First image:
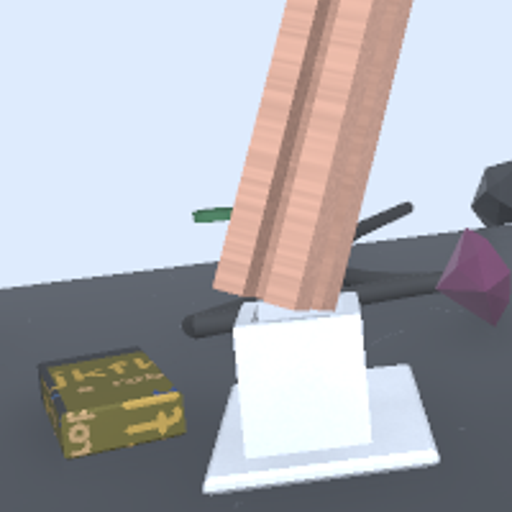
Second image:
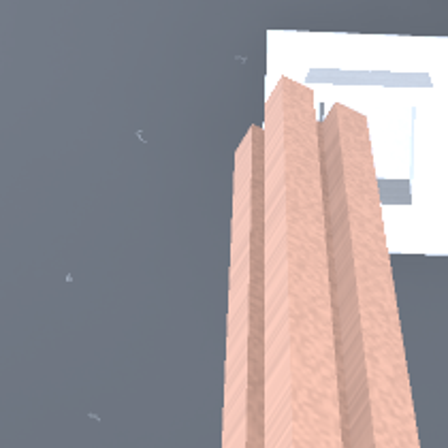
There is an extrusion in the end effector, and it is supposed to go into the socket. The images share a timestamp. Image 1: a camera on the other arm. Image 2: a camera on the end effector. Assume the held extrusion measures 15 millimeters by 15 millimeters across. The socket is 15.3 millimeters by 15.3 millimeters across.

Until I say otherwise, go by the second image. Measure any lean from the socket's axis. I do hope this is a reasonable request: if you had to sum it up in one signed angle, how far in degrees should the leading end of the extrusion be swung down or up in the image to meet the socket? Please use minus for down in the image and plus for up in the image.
-19°
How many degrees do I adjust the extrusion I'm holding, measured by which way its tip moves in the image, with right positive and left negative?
5°
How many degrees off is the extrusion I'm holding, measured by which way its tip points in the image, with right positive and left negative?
-5°
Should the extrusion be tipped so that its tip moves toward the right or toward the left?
Its tip should move toward the right.
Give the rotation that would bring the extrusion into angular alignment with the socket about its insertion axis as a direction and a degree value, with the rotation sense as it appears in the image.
anticlockwise 27 deg
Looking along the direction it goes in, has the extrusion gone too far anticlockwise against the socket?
No
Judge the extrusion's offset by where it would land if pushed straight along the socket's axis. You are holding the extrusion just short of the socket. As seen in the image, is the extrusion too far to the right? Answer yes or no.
No
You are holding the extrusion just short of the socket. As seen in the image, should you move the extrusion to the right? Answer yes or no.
Yes
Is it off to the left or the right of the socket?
left
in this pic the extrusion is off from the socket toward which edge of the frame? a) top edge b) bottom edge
a
